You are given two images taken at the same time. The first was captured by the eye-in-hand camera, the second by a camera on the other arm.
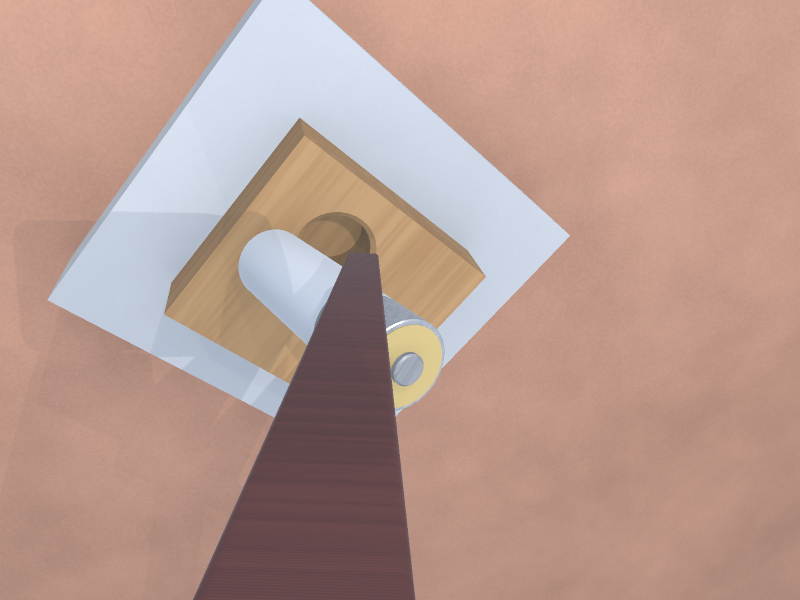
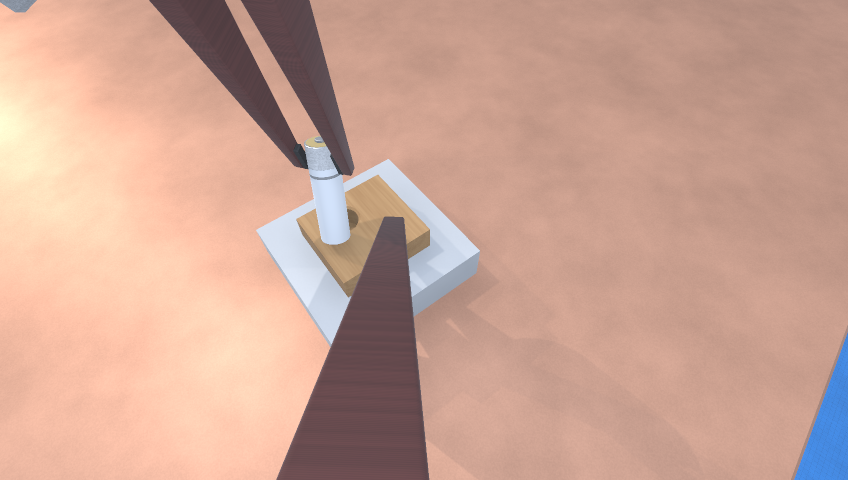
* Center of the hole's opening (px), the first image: (335, 250)
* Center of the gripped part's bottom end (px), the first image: (272, 263)
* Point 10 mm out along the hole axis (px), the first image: (341, 272)
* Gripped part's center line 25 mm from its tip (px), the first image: (326, 306)
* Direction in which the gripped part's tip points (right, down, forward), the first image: [-0.53, -0.34, 0.78]
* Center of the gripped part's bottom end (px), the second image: (335, 236)
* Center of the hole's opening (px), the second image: (343, 218)
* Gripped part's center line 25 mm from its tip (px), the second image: (328, 192)
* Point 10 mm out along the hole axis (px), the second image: (340, 206)
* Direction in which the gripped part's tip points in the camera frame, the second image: [0.03, 0.83, 0.55]
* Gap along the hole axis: 2 mm
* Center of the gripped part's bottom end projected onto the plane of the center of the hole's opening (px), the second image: (336, 239)
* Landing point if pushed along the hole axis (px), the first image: (271, 258)
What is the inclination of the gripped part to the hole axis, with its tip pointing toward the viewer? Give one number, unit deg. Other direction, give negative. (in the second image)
20
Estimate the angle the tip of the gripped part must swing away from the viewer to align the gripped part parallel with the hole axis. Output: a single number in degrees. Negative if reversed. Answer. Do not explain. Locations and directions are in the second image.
20
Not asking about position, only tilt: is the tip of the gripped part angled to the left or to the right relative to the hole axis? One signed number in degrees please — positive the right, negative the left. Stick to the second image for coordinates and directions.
-6
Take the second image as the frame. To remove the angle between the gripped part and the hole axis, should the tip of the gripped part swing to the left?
No
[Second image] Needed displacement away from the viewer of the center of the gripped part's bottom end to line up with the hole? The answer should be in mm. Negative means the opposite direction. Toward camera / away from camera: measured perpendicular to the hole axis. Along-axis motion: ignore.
12
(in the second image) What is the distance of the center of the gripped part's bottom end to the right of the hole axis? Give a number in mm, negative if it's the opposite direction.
-6
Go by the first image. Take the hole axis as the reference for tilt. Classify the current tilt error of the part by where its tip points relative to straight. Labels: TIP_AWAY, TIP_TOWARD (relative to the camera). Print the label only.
TIP_AWAY
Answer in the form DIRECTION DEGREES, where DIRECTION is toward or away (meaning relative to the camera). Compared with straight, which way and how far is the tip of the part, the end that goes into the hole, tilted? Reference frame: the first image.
away 3
